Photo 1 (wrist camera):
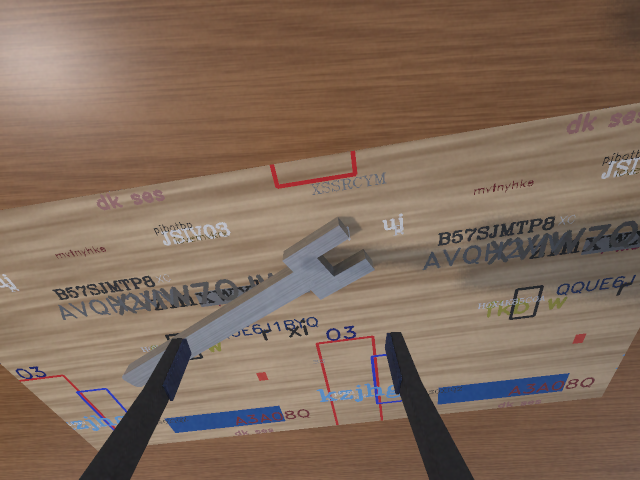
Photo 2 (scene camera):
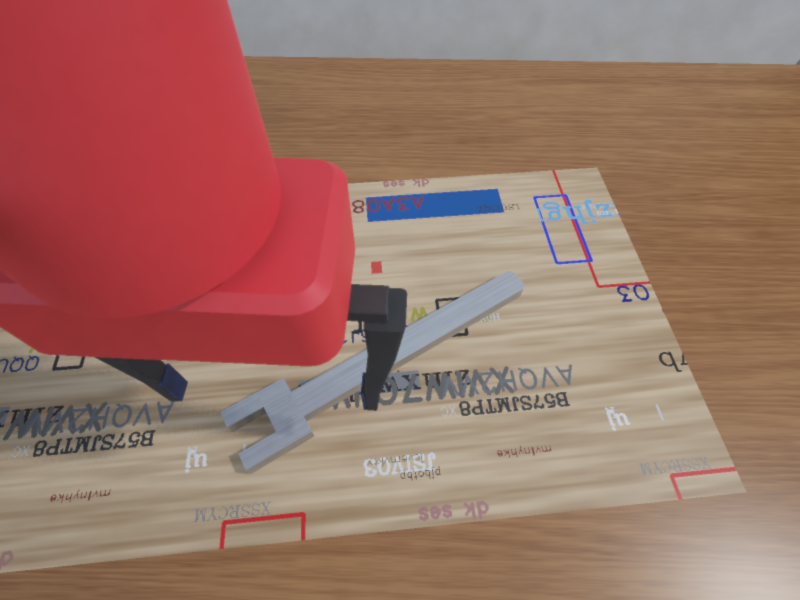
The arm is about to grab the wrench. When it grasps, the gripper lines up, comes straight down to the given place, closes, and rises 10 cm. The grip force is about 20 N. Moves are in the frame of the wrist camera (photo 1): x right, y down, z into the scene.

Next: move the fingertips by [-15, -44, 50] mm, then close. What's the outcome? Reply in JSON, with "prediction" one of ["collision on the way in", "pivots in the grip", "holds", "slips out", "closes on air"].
{"prediction": "collision on the way in"}
